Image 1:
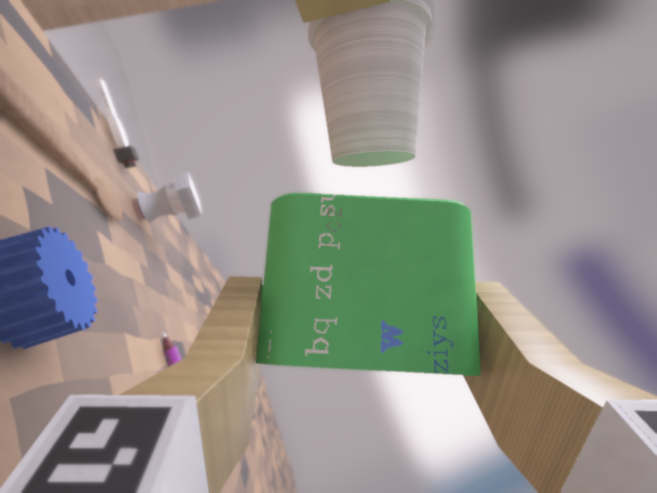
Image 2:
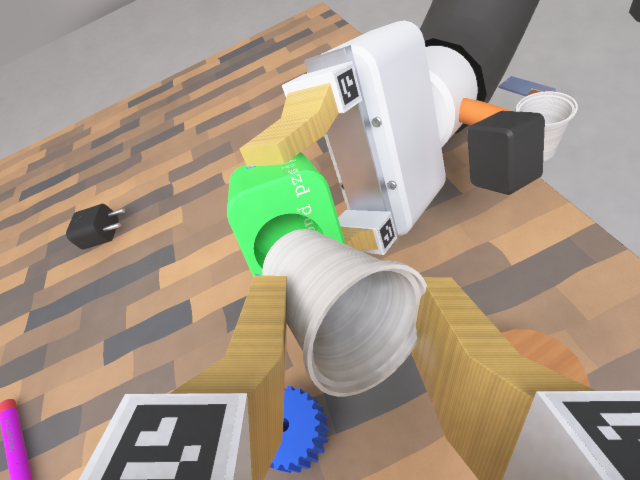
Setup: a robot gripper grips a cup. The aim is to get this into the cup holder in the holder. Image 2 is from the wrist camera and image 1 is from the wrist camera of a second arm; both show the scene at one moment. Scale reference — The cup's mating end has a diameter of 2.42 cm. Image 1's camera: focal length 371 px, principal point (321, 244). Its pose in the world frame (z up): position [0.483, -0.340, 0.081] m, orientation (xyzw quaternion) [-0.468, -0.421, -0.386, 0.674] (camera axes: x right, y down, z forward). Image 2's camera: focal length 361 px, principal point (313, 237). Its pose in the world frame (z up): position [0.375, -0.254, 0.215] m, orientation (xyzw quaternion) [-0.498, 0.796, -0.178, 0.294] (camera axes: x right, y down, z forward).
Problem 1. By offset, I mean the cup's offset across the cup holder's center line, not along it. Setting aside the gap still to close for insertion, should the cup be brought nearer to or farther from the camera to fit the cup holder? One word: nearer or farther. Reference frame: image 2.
farther

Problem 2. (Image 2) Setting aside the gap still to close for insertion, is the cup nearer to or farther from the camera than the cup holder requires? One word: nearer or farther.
nearer

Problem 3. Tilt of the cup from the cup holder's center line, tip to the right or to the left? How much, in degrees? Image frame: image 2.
18° left
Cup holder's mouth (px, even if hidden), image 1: (362, 222)
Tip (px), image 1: (373, 160)
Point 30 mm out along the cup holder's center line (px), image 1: (364, 128)
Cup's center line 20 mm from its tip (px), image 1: (370, 90)
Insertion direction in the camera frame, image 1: [-0.05, 0.96, -0.27]
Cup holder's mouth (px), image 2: (290, 247)
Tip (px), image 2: (298, 265)
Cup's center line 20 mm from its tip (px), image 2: (332, 296)
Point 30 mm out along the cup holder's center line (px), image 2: (303, 291)
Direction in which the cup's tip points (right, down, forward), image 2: [-0.49, -0.36, 0.79]
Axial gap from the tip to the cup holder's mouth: 0.0190 m
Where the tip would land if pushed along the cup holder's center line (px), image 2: (290, 240)
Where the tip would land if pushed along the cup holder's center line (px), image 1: (372, 221)

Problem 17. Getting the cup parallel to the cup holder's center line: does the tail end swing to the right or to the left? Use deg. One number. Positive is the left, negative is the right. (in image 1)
-3

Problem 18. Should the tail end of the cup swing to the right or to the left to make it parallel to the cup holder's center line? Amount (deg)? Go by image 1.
3° right
